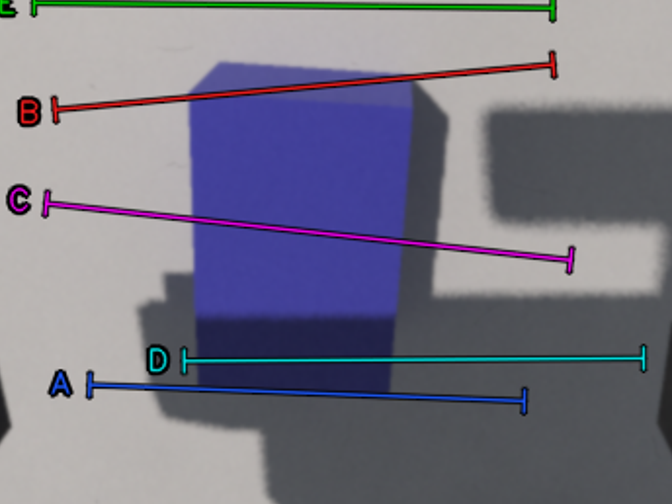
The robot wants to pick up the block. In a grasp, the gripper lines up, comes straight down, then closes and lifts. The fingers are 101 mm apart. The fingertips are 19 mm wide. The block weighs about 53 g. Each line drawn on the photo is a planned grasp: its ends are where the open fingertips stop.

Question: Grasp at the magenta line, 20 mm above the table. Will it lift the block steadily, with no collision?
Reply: Yes.
